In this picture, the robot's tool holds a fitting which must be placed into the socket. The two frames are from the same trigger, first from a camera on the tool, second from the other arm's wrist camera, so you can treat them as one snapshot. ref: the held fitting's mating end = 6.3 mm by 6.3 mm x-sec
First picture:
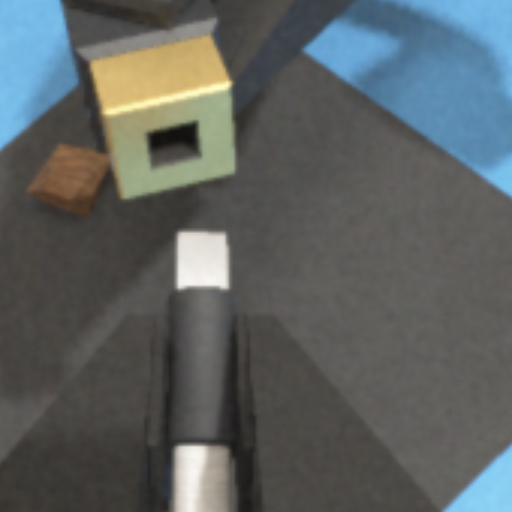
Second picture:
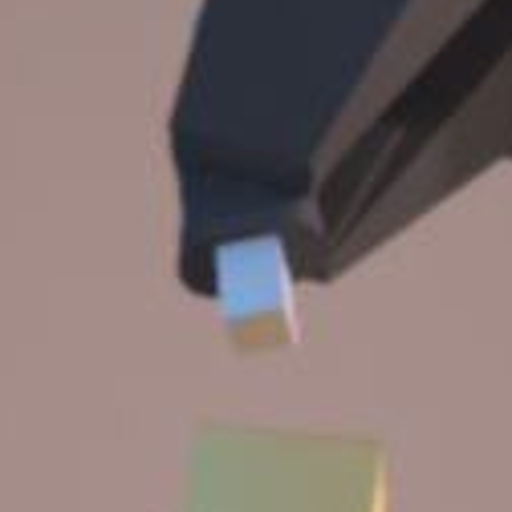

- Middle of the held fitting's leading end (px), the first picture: [200, 242]
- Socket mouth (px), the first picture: [174, 145]
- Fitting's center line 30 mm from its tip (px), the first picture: [200, 464]
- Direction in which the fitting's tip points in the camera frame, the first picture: [0.00, -0.92, 0.40]
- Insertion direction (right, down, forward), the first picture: [-0.24, -0.76, 0.60]
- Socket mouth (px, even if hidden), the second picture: [294, 463]
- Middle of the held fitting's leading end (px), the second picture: [260, 332]
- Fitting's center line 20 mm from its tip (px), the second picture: [245, 193]
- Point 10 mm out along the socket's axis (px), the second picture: [307, 369]
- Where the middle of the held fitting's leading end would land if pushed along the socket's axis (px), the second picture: [241, 458]
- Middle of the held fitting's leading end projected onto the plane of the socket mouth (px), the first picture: [177, 171]
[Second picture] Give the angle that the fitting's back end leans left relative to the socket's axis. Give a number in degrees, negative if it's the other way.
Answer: 11.4
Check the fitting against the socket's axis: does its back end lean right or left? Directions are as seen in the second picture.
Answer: Left
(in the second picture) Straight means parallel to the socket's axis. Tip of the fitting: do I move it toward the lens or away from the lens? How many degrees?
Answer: Away from the lens, 17.2°
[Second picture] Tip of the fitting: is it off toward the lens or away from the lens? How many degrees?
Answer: Toward the lens, 17.2°
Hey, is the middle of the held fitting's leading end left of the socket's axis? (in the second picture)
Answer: Yes
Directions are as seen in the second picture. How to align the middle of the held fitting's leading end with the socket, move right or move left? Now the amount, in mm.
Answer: Right, 5.2 mm
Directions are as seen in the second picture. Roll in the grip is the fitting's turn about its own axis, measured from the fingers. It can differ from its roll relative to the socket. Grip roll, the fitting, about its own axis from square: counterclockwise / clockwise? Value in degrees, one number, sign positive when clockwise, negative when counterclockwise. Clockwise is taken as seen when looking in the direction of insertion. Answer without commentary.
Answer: 4.3
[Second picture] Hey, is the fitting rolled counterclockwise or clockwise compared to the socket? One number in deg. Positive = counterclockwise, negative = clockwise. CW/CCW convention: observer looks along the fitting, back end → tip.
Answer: -6.6
